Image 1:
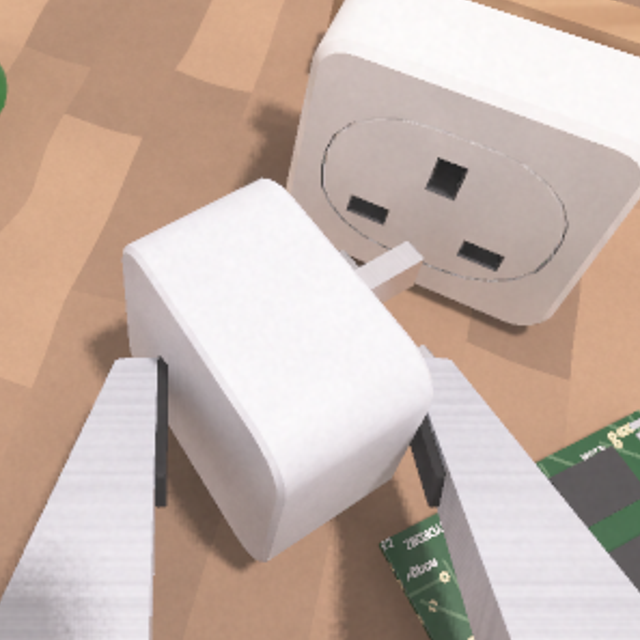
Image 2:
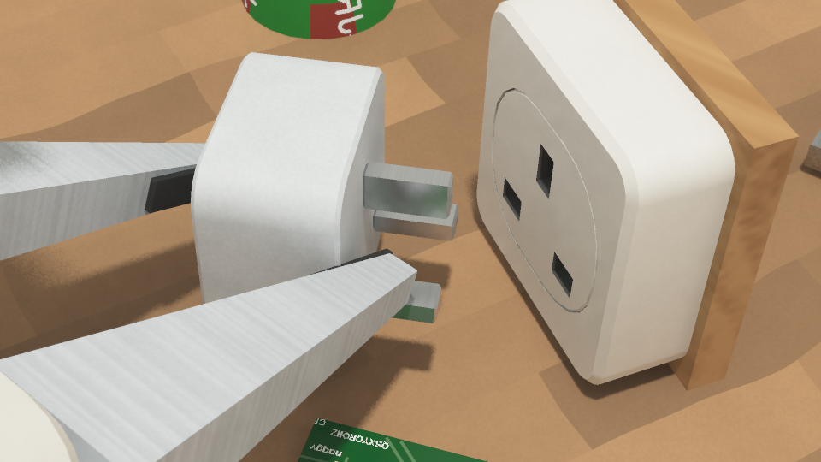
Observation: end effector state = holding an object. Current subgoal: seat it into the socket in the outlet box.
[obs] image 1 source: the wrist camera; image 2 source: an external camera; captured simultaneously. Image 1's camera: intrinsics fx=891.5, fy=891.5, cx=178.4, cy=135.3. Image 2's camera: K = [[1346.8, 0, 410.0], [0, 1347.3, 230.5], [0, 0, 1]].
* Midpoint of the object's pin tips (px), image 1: (403, 285)
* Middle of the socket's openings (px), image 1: (435, 204)
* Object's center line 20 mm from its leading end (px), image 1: (307, 341)
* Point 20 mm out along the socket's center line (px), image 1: (401, 291)
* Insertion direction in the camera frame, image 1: [0.45, -0.69, 0.57]
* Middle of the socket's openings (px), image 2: (540, 200)
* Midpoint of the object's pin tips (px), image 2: (449, 226)
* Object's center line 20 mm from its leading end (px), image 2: (343, 212)
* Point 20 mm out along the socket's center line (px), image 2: (443, 227)
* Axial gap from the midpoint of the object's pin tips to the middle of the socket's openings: 18.8 mm
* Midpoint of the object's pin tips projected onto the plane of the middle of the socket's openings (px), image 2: (540, 200)
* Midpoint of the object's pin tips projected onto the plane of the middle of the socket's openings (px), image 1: (435, 204)

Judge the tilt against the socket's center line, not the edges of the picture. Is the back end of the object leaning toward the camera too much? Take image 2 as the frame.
No

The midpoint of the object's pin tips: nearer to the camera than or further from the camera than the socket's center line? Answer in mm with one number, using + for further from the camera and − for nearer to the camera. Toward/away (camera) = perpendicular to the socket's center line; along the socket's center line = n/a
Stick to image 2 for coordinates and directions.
0.0

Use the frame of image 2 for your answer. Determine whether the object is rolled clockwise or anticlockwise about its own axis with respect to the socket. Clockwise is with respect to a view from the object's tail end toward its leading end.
Anticlockwise

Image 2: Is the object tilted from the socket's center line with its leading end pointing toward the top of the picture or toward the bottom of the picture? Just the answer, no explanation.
Down

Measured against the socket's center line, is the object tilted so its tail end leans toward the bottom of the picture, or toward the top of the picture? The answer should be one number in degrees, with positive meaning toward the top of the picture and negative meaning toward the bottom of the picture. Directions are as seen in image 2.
23

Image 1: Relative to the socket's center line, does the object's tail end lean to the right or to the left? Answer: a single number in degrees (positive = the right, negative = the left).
-32

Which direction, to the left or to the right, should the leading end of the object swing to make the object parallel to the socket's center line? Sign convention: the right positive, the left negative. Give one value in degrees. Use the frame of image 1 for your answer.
-32
